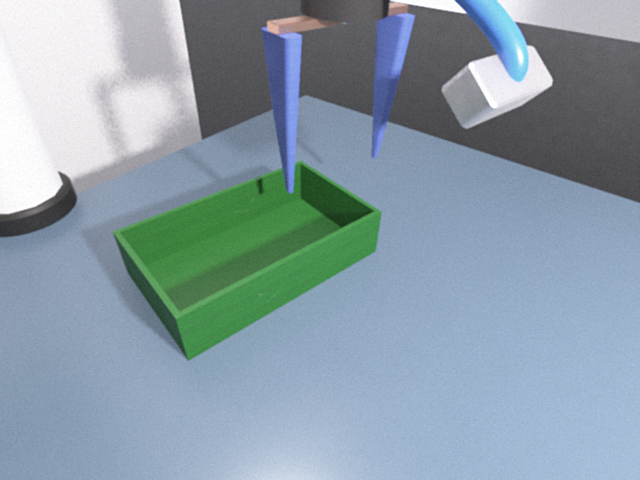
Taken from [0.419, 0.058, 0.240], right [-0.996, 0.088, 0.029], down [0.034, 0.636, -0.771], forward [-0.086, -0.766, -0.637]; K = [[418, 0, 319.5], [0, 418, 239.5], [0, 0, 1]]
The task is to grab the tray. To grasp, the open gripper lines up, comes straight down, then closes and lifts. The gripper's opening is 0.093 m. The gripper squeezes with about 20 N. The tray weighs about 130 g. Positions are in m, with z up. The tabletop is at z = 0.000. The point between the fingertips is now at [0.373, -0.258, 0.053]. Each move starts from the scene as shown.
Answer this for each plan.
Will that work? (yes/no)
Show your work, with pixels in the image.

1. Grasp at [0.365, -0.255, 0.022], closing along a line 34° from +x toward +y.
Open fingertips: [302, 222] and [377, 187]
Their height above the table: 0.022 m
Way in: clear.
The fingers overlap it by 0.021 m from their tips.
Width at the pads: 0.003 m
Once gripped, the pads press on it head-on.
Weight: about 130 g
Center of mass: [255, 248], 0.087 m horizontally from the middle of where it's gripped
The pads can hold that.
Answer: yes

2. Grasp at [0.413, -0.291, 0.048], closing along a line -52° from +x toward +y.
Open fingertips: [258, 143] and [322, 181]
Their height above the table: 0.048 m
Way in: clear.
Between the pads: nothing. They close 0.005 m short of it.
Answer: no

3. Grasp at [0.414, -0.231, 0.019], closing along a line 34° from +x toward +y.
Open fingertips: [243, 245] and [330, 205]
Their height above the table: 0.019 m
Way in: a finger hits the tray at [334, 184].
Answer: no
